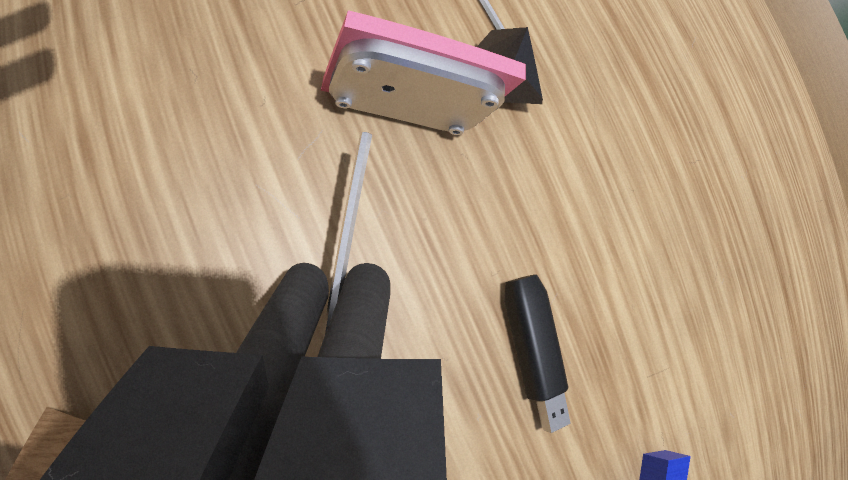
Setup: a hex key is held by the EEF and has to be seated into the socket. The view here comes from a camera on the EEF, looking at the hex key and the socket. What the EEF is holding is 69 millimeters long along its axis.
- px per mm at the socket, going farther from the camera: 1.7
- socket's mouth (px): (388, 88)

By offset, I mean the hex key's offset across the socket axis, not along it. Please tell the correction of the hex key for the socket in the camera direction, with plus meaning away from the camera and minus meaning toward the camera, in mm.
-1.1 mm

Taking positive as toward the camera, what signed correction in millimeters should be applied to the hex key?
+1.1 mm
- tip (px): (366, 133)

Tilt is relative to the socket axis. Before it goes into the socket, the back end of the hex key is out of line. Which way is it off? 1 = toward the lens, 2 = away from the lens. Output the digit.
2

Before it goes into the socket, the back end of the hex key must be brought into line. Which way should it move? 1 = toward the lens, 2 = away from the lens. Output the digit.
1
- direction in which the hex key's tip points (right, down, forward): [0.16, -0.98, 0.14]

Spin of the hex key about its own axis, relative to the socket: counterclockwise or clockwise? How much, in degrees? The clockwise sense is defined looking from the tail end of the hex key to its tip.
Hard to tell from this view: somewhere between 10° counterclockwise and 48° counterclockwise. A closer look or another angle would help.
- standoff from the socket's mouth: 0.0138 m
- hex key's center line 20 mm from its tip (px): (351, 206)
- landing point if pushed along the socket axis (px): (373, 88)

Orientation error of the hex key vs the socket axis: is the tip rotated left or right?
right

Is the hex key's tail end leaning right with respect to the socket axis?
no
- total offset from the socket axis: 0.0041 m
